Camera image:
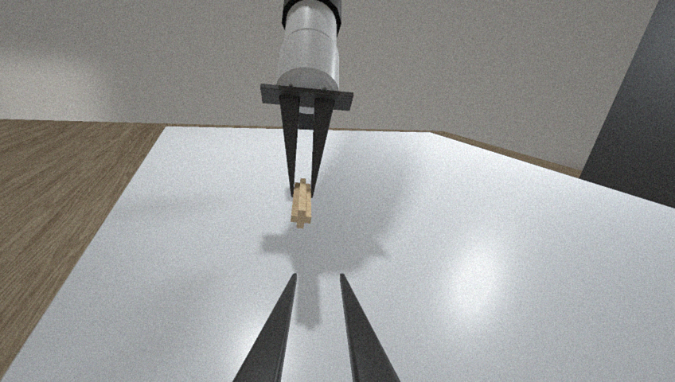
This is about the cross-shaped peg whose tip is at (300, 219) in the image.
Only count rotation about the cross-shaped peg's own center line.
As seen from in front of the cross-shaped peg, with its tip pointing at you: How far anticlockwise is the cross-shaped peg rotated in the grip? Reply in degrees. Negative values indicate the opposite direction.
-3
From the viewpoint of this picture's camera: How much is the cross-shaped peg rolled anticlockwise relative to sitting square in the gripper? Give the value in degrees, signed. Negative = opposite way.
-3
